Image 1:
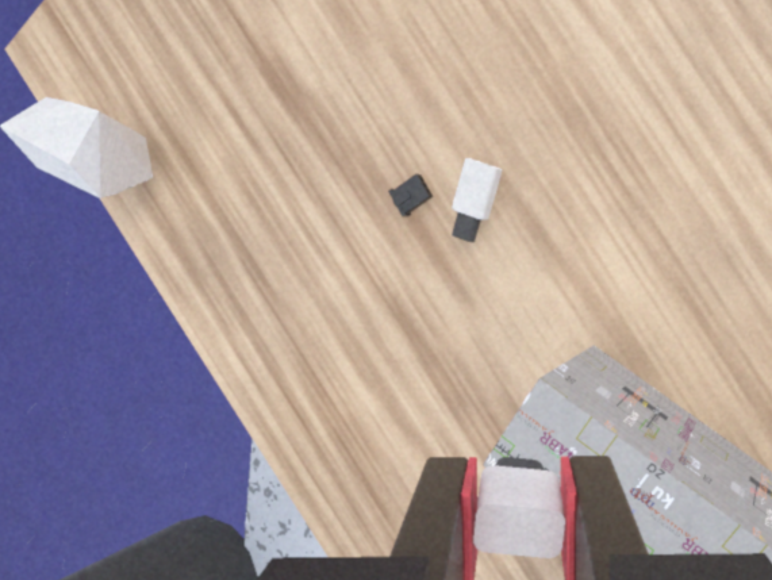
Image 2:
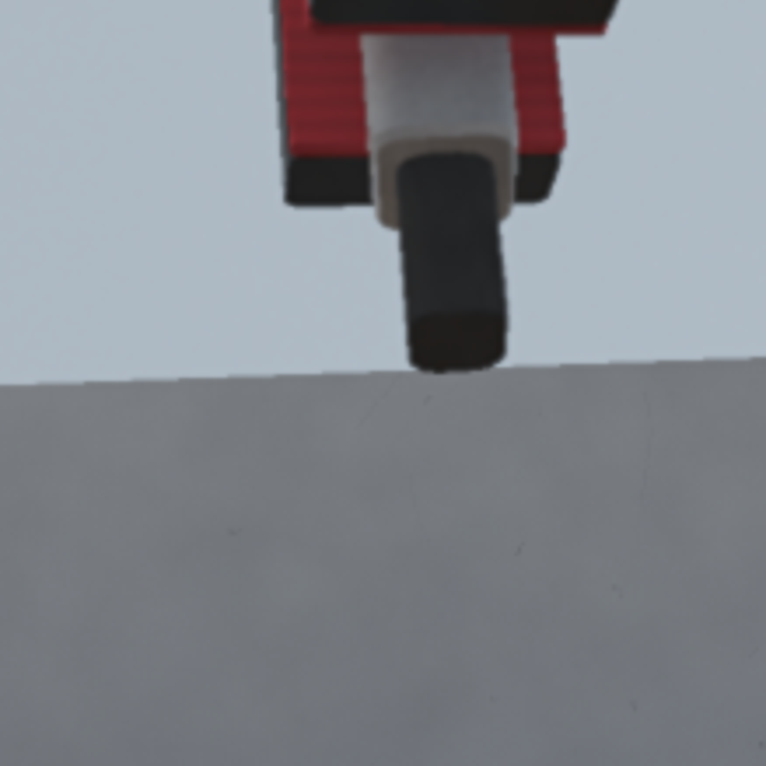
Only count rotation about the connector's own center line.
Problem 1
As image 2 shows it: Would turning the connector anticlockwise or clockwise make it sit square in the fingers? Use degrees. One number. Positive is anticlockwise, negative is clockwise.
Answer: -6
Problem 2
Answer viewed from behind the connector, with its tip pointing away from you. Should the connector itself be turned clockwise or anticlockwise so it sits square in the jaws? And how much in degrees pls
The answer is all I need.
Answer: 6 deg anticlockwise
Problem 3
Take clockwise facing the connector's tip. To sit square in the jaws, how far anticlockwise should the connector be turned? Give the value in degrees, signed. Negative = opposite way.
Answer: -6
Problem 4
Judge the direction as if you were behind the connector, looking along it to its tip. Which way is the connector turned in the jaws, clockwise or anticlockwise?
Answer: clockwise
